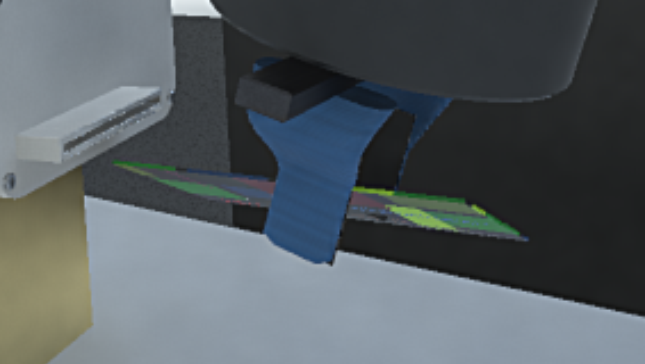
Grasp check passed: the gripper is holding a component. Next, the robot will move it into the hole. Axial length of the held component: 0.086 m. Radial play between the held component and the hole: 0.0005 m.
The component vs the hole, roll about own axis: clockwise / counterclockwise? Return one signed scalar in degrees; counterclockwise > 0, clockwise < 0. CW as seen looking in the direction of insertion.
-26
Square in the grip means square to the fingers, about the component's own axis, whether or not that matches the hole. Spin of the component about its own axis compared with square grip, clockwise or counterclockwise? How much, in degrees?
Clockwise, 26 deg
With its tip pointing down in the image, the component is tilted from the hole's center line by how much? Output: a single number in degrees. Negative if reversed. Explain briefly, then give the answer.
Tip at (164, 181)
50 mm back along its center line: (343, 203)
If it were straight, that would be at (350, 197)
The difference has a component of 5.8 px down in the image
At about 4.13 px/mm, that's 5.8 / 4.13 = 1.4 mm
Its rear end leans asin(1.4 / 50) = 2° that way, so its tip points up in the image
=> -2
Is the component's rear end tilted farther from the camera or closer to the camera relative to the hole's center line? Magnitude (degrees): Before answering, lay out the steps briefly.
If it were straight, the component would be seen about 66° from end-on
It's seen about 60° from end-on
Its rear end leans 66 - 60 = 6° closer to the camera, so its tip points farther from the camera
=> Closer, 6 deg
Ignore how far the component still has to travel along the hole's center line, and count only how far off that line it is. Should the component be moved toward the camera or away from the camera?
toward the camera
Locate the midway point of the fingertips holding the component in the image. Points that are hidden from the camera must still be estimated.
(328, 228)
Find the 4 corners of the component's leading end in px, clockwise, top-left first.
(115, 161), (207, 196), (207, 199), (114, 164)
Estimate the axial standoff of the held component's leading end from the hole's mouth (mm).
4.0 mm
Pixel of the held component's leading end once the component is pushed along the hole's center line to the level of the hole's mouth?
(150, 180)
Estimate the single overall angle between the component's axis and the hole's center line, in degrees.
7 deg
